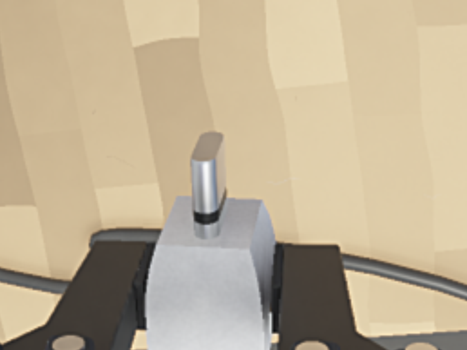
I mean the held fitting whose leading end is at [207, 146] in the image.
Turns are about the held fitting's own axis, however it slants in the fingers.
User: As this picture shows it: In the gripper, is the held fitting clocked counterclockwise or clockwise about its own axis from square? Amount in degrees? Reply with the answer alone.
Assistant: 4° clockwise
